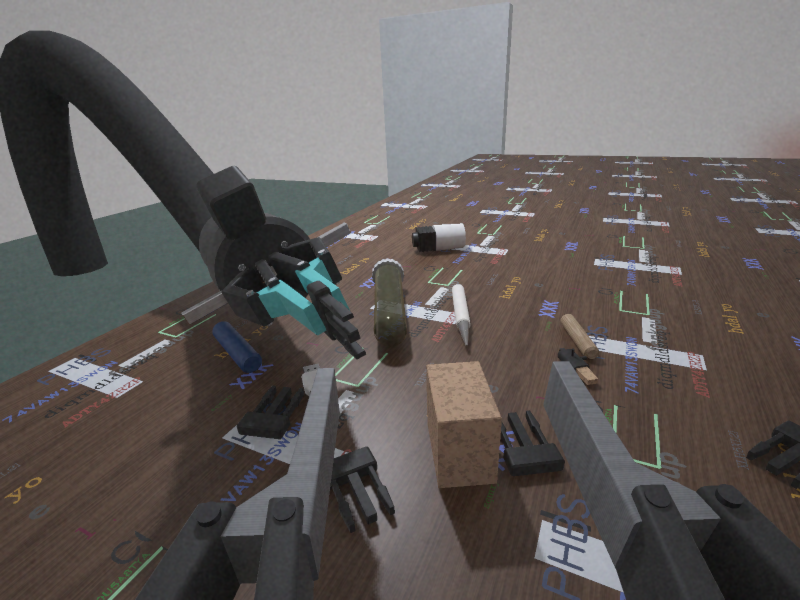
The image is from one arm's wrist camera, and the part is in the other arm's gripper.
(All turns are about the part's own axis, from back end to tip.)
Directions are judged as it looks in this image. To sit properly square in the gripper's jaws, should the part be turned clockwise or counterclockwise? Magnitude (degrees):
6 degrees counterclockwise
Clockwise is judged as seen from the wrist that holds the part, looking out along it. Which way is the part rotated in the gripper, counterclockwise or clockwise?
Counterclockwise
